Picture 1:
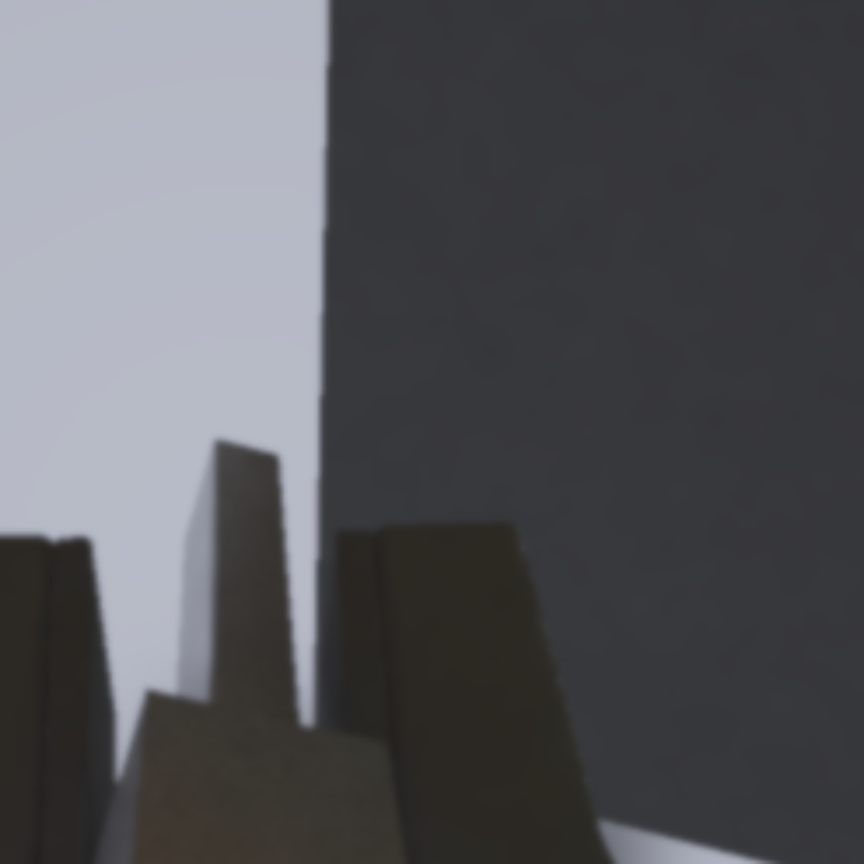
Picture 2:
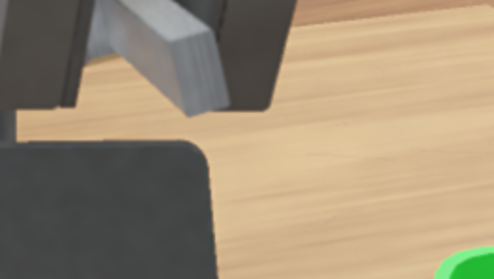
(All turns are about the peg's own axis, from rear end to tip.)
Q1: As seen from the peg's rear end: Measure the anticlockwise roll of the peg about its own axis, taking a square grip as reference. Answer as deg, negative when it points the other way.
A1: -16

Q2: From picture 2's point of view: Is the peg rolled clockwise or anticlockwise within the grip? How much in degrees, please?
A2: 16 degrees anticlockwise
